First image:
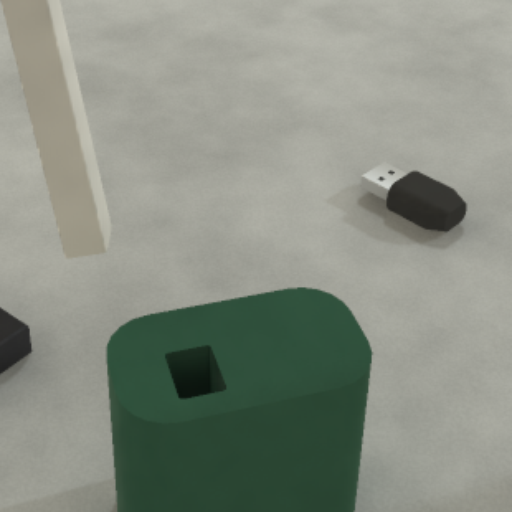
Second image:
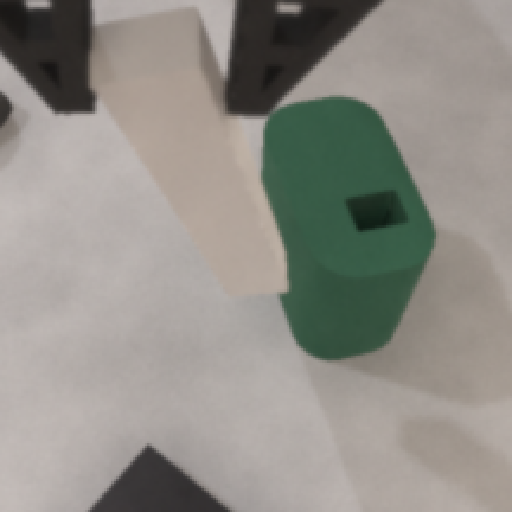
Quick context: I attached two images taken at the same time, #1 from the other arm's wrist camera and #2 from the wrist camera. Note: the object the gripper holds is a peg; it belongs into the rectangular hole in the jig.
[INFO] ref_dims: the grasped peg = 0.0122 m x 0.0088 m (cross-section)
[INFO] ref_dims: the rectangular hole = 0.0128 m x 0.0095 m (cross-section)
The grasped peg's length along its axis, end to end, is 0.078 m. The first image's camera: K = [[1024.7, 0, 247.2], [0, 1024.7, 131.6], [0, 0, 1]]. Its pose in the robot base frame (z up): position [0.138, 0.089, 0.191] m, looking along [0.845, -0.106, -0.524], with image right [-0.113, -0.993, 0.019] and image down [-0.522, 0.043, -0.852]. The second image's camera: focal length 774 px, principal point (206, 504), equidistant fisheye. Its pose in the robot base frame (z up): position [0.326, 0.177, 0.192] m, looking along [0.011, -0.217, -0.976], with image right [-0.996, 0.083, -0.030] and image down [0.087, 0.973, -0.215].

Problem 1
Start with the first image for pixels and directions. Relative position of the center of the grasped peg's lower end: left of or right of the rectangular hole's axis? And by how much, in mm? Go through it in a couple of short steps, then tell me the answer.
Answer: Lower end at (89, 242), rectangular hole at (195, 371)
Gap along the axis ≈ 9.9 mm
Pushed straight in, it lands at (91, 278)
Its miss has a component of 98.6 px left
Scale that way ≈ 4.88 px/mm
Offset = 98.6 / 4.88 = 20.2 mm
So: Left, 20.2 mm
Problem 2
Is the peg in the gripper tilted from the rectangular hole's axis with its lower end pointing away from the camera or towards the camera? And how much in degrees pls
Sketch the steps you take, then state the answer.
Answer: If it were straight, the peg would be seen about 53° from end-on
It's seen about 65° from end-on
Its upper end leans 65 - 53 = 12° away from the camera, so its lower end points towards the camera
So: Towards, 12 degrees
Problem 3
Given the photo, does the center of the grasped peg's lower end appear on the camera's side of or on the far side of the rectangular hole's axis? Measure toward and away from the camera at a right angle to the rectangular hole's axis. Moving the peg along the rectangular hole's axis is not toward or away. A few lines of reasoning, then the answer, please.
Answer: The first image: lower end at (89, 242), rectangular hole at (195, 371)
The second image: lower end at (256, 273), rectangular hole at (376, 210)
Let g be the gap along the axis, d the offset away from the first image's camera, and s the offset to the right in the first image
s ≈ -20.2 mm
In the first image it looks 27.2 mm out along the axis: 0.71 g + 0.7 d + 0.05 s = 27.2
In the second image it looks -19.3 mm across the axis (right is positive): -0.91 d - 0.41 s = -19.3
Solving: g = 9.8 mm, d = 30.3 mm
So: Far side
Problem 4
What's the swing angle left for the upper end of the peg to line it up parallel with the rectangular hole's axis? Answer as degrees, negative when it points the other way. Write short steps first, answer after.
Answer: Lower end at (89, 242)
50 mm back along its center line: (34, 16)
If it were straight, that would be at (72, 29)
The difference has a component of 40.4 px left
At about 5.31 px/mm, that's 40.4 / 5.31 = 7.6 mm
Its upper end leans asin(7.6 / 50) = 9° that way, so its lower end points right
So: -9
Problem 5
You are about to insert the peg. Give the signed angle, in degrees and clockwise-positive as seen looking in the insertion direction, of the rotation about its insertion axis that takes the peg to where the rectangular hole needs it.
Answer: -14°
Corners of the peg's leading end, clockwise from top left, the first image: (72, 232), (112, 226), (106, 252), (64, 259)
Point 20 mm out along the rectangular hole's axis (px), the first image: (194, 292)
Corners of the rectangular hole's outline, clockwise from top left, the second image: (343, 199), (395, 189), (410, 222), (357, 232)
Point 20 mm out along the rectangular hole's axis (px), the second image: (392, 157)
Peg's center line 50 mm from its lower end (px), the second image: (201, 159)
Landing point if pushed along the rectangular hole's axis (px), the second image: (255, 296)
